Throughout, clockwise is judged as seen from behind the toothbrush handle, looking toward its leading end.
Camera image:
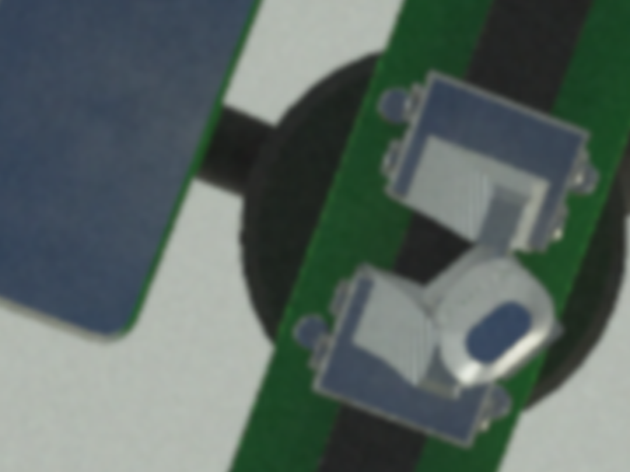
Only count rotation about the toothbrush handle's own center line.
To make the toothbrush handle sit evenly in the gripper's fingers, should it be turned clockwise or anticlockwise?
Clockwise
